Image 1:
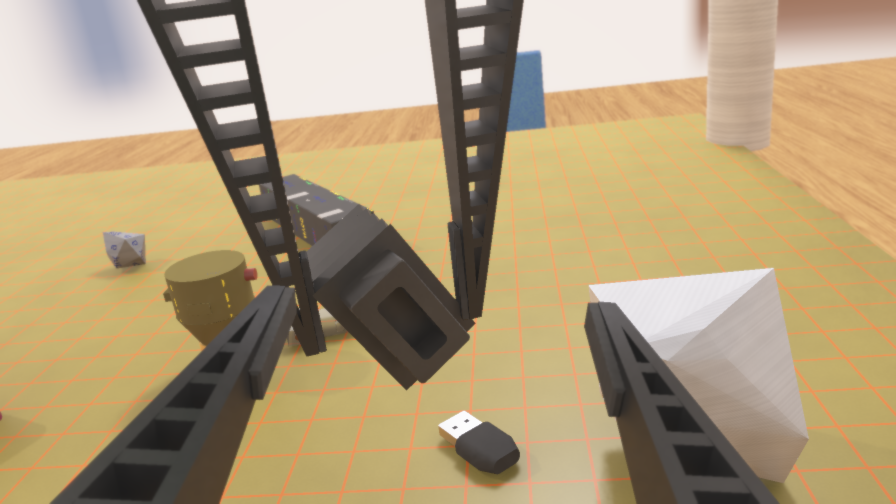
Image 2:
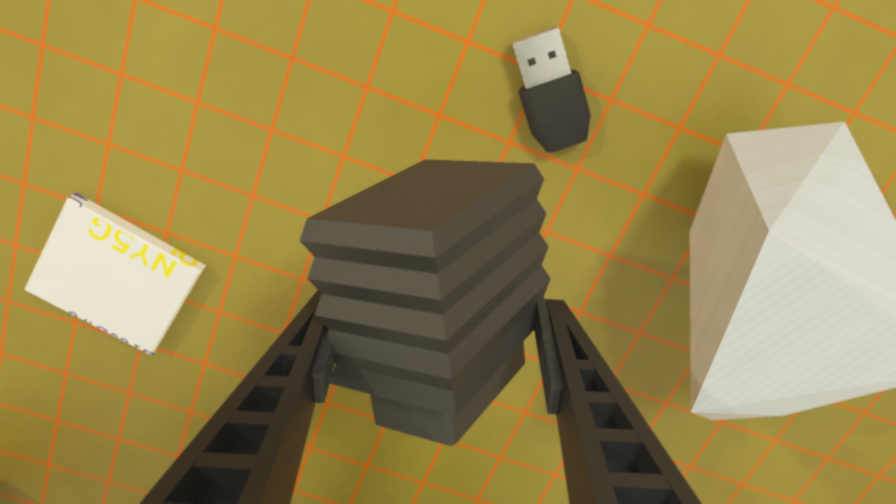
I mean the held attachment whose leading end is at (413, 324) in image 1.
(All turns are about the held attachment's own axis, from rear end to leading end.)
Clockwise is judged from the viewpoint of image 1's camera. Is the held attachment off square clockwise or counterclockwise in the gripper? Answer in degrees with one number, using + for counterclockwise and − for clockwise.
30

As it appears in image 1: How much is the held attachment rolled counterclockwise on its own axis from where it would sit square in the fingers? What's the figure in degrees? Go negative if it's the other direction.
30

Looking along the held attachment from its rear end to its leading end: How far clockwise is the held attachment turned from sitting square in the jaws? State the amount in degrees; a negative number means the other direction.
30
